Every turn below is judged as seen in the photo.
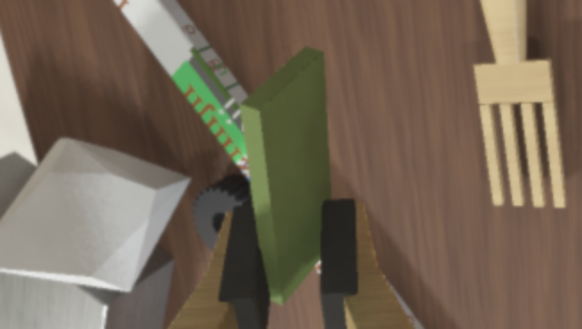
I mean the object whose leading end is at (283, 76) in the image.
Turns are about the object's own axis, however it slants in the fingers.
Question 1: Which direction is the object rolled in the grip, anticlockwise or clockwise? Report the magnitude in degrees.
Clockwise, 31°
